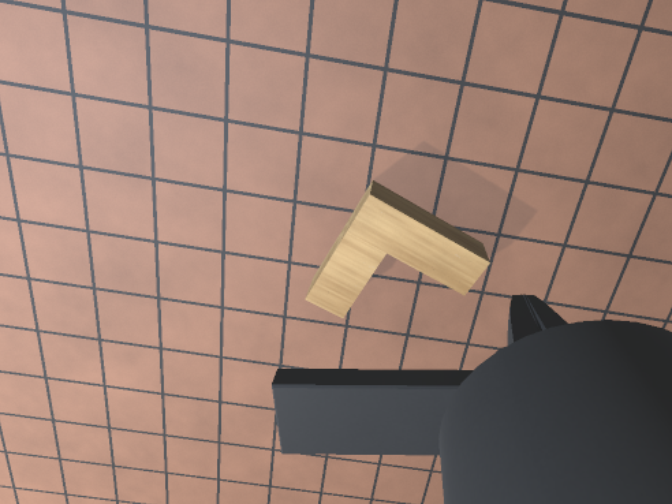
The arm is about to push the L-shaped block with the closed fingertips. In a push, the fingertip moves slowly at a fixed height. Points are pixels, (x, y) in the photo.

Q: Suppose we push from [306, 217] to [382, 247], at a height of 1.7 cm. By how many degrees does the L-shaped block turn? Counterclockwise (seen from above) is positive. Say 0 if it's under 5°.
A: 0
